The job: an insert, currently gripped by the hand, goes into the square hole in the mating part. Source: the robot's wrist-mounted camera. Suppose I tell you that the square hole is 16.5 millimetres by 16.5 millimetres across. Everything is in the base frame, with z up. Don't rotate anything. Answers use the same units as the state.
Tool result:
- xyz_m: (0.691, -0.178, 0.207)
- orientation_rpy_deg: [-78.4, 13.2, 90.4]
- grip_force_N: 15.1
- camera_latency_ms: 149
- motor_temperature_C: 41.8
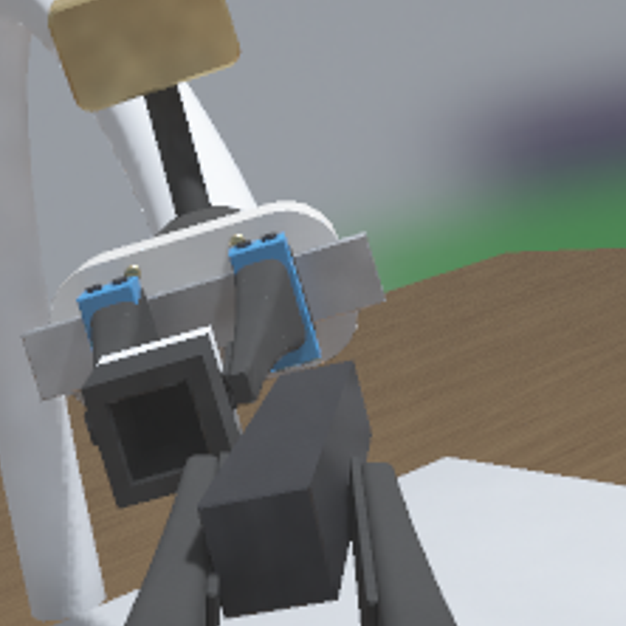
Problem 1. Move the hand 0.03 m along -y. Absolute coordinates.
(0.691, -0.208, 0.207)
